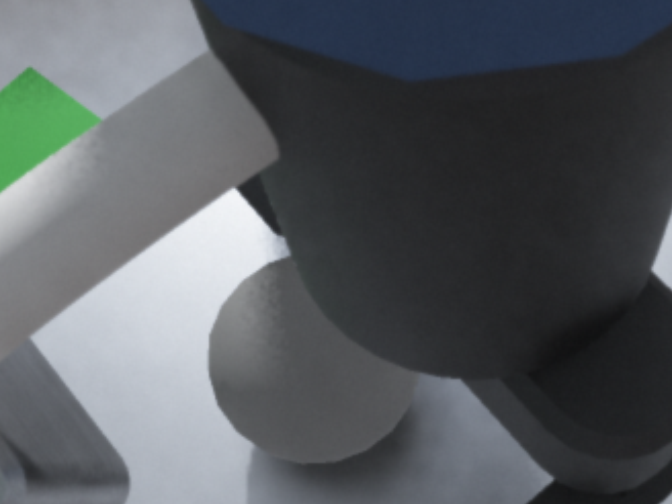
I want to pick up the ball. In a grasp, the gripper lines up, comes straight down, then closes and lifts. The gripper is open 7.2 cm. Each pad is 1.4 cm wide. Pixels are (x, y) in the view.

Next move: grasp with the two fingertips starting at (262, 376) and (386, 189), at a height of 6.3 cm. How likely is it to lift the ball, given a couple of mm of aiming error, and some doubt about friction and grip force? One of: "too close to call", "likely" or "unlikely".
unlikely
